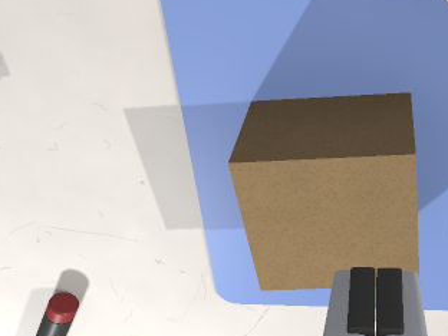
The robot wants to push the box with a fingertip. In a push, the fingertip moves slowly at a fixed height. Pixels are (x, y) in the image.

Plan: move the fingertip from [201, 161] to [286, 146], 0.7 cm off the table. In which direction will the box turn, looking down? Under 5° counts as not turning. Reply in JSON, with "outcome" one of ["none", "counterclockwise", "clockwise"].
{"outcome": "clockwise"}
